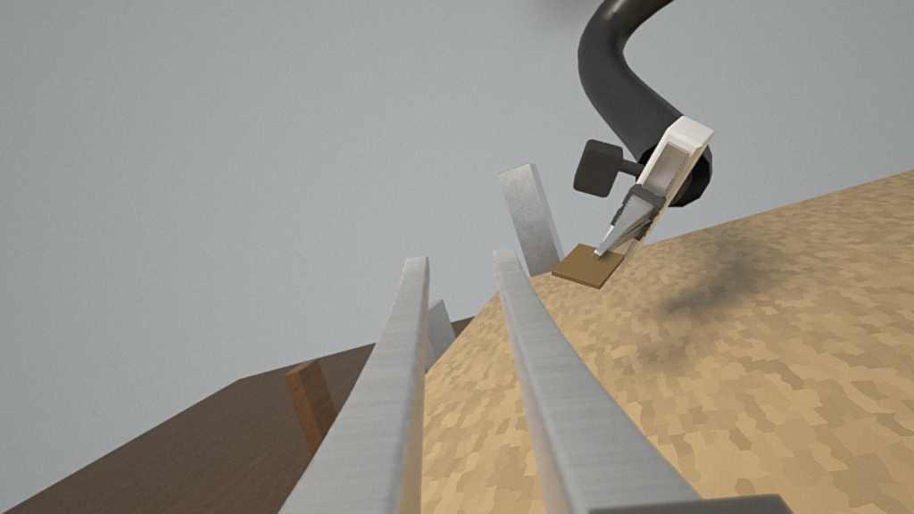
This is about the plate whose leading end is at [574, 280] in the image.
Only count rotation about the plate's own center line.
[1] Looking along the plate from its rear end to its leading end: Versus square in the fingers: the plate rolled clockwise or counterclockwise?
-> Clockwise
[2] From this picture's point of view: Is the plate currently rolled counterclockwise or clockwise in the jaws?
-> Counterclockwise
